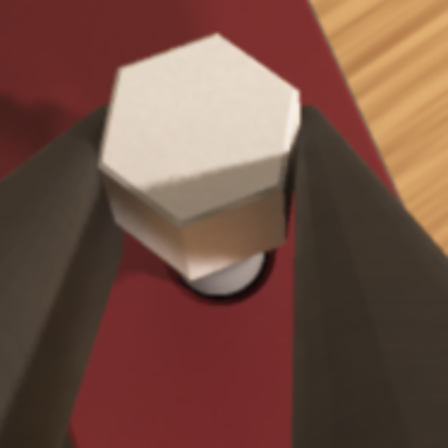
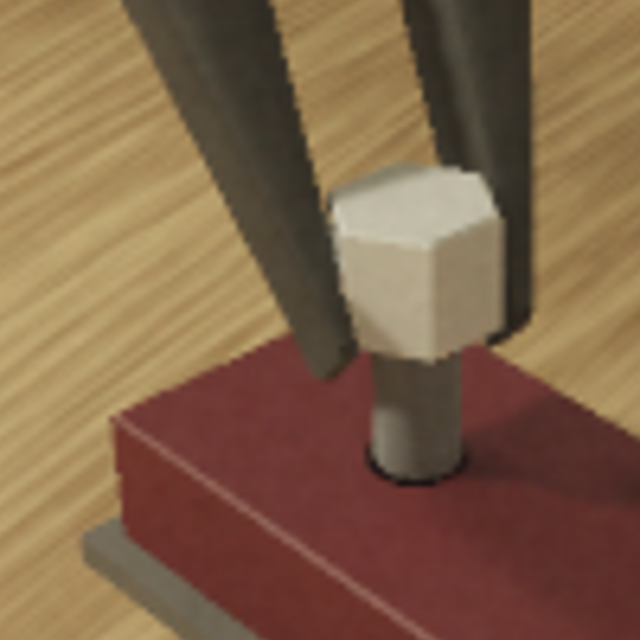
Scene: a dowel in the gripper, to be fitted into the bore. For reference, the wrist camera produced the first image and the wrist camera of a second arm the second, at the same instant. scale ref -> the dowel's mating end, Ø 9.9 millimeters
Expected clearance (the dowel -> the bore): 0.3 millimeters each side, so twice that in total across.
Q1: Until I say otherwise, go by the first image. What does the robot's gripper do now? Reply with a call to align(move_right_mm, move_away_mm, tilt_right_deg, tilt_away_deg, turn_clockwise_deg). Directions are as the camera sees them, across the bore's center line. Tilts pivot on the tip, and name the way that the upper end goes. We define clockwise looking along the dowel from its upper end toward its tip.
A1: align(0.1, -0.1, 0, 0, 0)

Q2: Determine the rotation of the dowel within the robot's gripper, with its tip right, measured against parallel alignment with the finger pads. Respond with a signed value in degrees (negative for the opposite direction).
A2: 0.4
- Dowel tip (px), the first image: (218, 251)
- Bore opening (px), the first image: (220, 252)
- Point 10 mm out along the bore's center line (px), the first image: (215, 219)
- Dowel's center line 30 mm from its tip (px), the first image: (200, 140)
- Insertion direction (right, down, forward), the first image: [0.00, 0.45, 0.89]
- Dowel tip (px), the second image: (418, 453)
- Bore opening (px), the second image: (417, 455)
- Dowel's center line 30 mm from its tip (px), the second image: (413, 226)
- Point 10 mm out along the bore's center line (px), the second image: (415, 382)
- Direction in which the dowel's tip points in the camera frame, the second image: [0.02, 0.72, 0.69]
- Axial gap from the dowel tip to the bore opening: 0 mm
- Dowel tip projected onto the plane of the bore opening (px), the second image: (418, 455)
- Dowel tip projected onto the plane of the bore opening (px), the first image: (219, 251)
